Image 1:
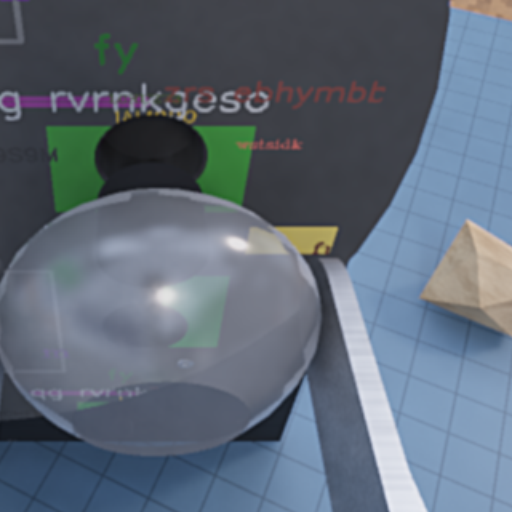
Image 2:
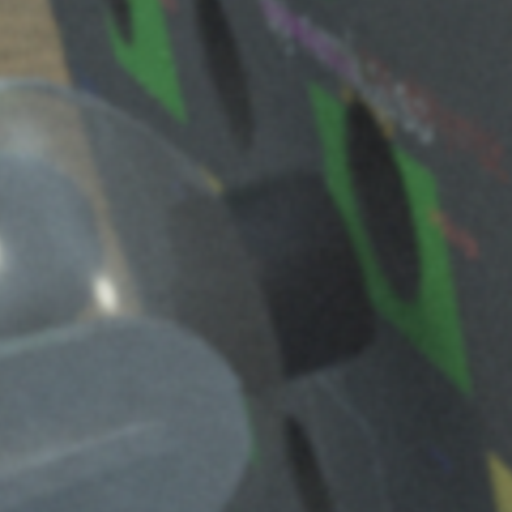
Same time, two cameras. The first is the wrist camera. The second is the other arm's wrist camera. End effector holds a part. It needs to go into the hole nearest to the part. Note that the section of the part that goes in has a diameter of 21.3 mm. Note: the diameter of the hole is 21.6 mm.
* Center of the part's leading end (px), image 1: [149, 197]
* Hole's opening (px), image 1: [151, 158]
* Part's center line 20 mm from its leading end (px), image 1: [153, 279]
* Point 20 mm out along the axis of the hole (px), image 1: [153, 233]
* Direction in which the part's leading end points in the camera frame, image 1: [-0.02, -0.77, 0.64]
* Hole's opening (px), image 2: [381, 201]
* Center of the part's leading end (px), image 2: [336, 259]
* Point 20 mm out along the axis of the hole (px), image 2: [200, 250]
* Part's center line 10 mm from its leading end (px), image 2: [248, 288]
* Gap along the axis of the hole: 6.0 mm
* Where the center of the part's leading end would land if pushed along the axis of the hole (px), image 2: [389, 245]
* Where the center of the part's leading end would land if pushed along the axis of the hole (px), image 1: [149, 177]
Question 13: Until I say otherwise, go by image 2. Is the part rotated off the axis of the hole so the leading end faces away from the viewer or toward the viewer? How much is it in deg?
0°
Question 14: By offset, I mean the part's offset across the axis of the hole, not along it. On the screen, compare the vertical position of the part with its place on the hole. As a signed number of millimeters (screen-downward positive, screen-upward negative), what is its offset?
+4.7 mm
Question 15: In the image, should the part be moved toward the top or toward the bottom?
Top
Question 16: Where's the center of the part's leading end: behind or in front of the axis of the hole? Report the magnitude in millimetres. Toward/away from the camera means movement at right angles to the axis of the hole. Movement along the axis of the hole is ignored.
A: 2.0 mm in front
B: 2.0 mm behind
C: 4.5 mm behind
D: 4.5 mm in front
B
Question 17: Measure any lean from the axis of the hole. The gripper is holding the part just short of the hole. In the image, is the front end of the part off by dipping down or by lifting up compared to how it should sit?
up
